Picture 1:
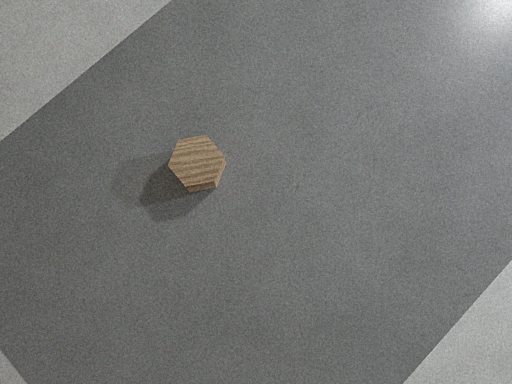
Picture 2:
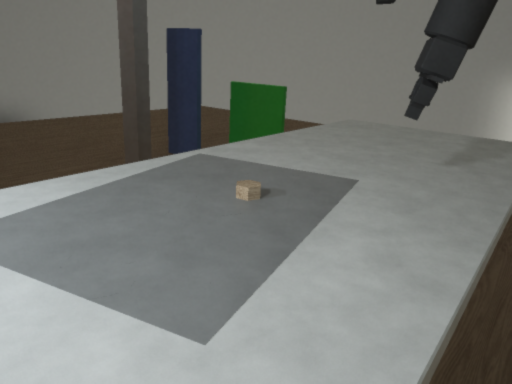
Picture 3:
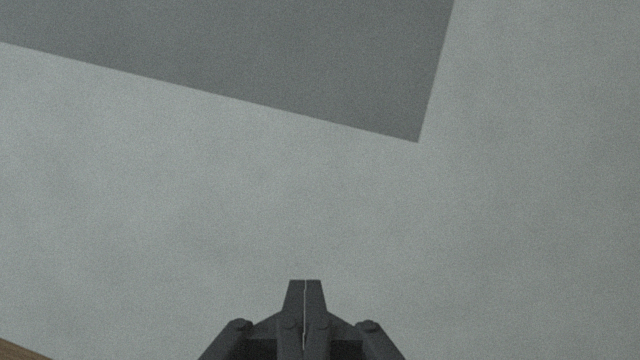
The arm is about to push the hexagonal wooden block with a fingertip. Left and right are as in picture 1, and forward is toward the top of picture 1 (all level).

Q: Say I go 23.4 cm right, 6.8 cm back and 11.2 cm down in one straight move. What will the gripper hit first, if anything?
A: The hexagonal wooden block
